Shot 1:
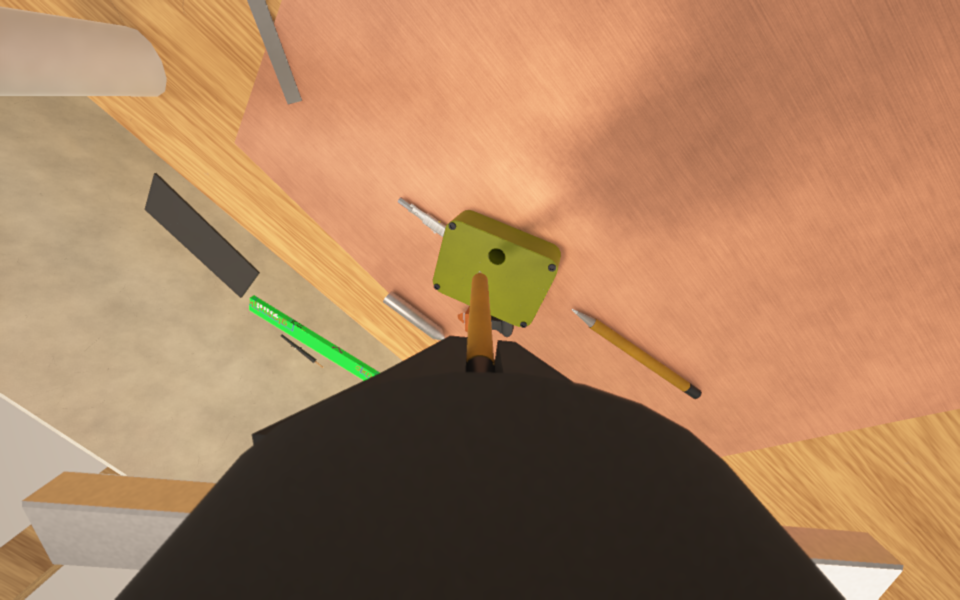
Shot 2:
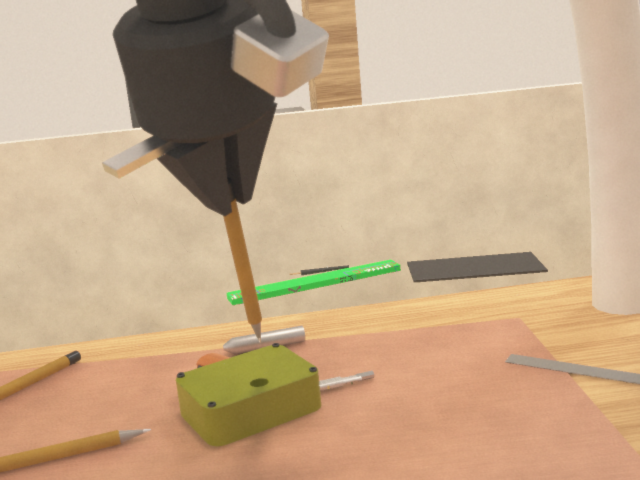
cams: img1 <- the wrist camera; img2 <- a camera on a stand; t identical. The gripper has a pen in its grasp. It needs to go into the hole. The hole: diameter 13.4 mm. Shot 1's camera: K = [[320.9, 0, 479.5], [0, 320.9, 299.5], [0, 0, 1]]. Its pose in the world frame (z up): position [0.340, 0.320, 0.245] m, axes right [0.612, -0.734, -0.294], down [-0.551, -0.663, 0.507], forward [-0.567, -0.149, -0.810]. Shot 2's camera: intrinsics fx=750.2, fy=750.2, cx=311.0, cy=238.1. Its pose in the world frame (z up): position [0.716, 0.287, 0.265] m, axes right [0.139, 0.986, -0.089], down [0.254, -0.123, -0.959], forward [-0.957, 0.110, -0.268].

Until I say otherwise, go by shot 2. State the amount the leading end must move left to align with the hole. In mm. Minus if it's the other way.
+3.9
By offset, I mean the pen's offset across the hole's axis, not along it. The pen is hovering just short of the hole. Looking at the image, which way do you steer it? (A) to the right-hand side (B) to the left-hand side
B
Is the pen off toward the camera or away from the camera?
away from the camera
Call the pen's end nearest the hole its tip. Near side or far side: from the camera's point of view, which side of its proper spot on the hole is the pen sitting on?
Far side
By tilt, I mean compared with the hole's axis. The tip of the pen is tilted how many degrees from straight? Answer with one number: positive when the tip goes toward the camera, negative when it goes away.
-20°
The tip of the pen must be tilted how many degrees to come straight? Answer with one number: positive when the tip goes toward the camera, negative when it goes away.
+20°
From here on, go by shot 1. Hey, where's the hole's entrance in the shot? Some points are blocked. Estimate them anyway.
(496, 256)
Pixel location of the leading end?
(479, 271)
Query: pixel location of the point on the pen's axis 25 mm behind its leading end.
(479, 282)
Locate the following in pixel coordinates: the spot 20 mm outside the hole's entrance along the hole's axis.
(489, 268)
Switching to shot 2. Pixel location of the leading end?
(260, 342)
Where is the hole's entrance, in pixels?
(259, 382)
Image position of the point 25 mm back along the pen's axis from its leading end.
(254, 315)
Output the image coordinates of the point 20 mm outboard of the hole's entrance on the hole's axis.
(256, 356)
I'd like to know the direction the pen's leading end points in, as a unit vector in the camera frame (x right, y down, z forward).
[0.12, 0.80, 0.59]
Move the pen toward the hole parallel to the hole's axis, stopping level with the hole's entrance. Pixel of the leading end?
(264, 380)
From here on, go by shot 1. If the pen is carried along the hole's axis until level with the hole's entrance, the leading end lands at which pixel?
(491, 254)
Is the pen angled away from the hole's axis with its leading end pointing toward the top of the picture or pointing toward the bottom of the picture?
down
